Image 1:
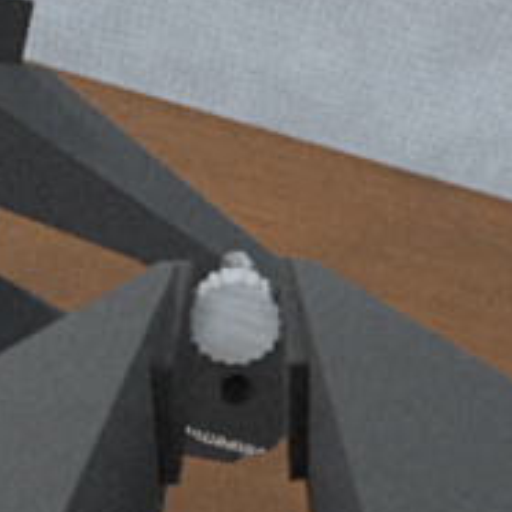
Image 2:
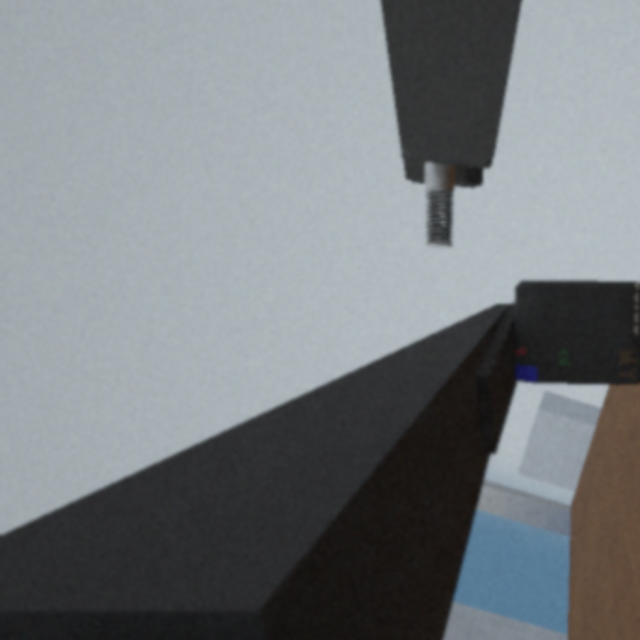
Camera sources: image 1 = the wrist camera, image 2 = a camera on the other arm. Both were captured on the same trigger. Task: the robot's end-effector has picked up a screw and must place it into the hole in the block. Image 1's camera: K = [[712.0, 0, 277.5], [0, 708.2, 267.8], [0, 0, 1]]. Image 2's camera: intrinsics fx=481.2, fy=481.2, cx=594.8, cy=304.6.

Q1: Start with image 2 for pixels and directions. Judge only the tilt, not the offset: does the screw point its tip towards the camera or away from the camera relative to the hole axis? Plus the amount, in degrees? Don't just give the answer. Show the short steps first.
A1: Tip at [439, 246]
10 mm back along its center line: [439, 198]
If it were straight, that would be at [439, 198]
The difference has a component of 0.0 px towards the camera
At about 1.24 px/mm, that's 0.0 / 1.24 = 0.0 mm
Its back end leans asin(0.0 / 10) = 0° that way
So: 0 degrees

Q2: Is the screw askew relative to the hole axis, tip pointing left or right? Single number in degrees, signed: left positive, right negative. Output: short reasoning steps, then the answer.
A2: Tip at [439, 246]
10 mm back along its center line: [439, 198]
If it were straight, that would be at [439, 198]
The difference has a component of 0.0 px left
At about 4.97 px/mm, that's 0.0 / 4.97 = 0.0 mm
Its back end leans asin(0.0 / 10) = 0° that way
So: 0

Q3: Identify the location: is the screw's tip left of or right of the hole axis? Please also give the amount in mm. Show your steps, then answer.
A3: Tip at [439, 246], hole at [583, 281]
Gap along the axis ≈ 6.6 mm
Pushed straight in, it lands at [438, 278]
Its miss has a component of 144.4 px left
Scale that way ≈ 4.63 px/mm
Offset = 144.4 / 4.63 = 31.2 mm
So: Left, 31.2 mm

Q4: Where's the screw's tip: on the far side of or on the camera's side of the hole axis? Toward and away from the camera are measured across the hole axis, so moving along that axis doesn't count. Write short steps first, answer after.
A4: Image 2: tip at [439, 246], hole at [583, 281]
Image 1: tip at [236, 265], hole at [235, 393]
Let g be the gap along the axis, d the offset away from image 2's camera, and s the offset to the right in image 2
s ≈ -31.2 mm
In image 2 it looks 7.0 mm out along the axis: 1.0 g - 0.04 d - 0.01 s = 7.0
In image 1 it looks -0.3 mm across the axis (right is positive): 0.99 d - 0.12 s = -0.3
Solving: g = 6.5 mm, d = -4.1 mm
So: Camera's side

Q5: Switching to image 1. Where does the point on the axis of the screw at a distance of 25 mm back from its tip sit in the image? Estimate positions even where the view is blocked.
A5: [235, 322]

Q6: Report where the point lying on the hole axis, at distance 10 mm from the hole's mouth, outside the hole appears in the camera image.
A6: [234, 418]

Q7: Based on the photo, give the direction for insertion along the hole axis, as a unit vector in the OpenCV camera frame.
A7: [-0.04, -0.36, 0.93]

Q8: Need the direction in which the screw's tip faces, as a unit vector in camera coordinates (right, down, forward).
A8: [-0.04, -0.36, 0.93]

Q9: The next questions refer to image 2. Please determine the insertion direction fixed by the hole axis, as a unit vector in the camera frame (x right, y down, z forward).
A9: [-0.01, 1.00, 0.00]

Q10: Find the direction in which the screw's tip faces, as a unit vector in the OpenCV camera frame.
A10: [-0.01, 1.00, 0.00]

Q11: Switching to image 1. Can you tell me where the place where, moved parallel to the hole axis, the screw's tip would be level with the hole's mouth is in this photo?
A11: [237, 254]

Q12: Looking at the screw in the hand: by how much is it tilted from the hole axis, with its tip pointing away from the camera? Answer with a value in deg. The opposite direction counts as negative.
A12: 0
